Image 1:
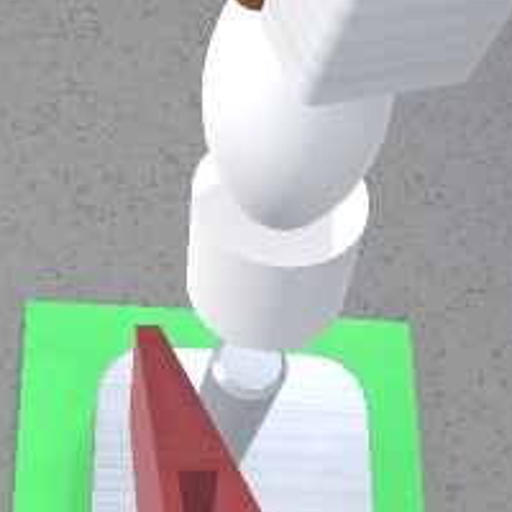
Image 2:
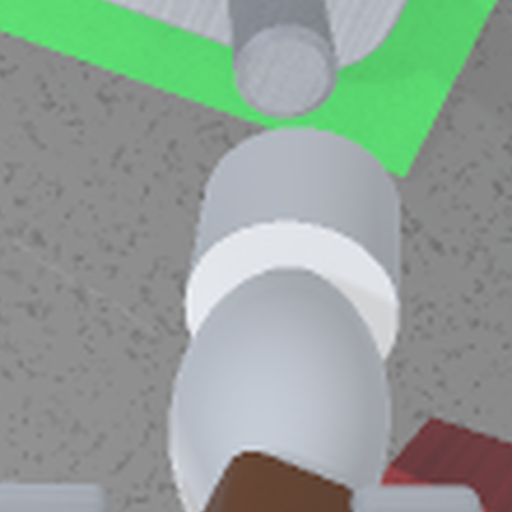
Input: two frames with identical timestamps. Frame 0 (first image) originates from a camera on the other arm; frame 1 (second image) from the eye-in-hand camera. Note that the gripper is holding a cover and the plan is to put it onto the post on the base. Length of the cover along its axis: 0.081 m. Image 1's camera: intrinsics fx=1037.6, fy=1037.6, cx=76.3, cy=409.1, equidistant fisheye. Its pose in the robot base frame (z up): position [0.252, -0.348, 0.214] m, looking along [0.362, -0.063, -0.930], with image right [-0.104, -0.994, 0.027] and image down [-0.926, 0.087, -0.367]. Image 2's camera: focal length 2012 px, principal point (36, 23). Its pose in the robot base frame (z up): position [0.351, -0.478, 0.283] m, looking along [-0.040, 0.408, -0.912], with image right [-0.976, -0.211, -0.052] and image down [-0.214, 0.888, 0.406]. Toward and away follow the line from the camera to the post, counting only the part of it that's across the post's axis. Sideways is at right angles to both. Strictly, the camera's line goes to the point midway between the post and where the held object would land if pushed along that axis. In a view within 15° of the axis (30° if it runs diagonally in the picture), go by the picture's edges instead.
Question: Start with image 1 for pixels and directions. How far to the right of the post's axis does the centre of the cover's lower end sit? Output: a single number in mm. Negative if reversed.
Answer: -2.2
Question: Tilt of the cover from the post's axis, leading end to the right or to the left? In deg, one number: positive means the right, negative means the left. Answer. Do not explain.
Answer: +7
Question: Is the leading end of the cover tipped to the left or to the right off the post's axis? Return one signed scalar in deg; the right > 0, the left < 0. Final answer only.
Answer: +7
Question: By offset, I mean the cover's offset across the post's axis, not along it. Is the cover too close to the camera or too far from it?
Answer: Too close
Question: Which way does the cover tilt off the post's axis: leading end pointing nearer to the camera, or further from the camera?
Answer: Nearer
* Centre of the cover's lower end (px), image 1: (265, 284)
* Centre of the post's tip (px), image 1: (251, 360)
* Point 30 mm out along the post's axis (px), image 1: (293, 262)
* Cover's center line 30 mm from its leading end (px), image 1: (292, 124)
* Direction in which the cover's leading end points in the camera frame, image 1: [0.06, 0.46, 0.89]
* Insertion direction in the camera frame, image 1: [-0.03, 0.37, 0.93]
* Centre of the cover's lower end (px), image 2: (301, 211)
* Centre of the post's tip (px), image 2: (286, 76)
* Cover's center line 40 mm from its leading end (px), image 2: (275, 455)
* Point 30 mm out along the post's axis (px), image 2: (305, 204)
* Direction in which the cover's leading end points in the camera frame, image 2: [0.17, -0.44, 0.88]
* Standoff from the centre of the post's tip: 25.9 mm
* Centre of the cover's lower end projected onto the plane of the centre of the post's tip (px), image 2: (286, 100)
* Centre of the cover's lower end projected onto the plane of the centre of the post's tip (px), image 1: (232, 366)
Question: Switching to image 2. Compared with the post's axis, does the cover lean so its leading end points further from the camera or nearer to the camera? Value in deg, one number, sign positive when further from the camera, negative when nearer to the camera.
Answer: -1
